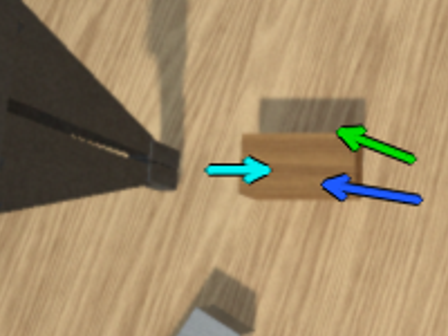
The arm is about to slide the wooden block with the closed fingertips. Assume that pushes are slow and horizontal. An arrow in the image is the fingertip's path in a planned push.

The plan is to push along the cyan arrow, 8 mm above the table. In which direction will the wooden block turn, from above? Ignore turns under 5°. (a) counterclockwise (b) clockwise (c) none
c
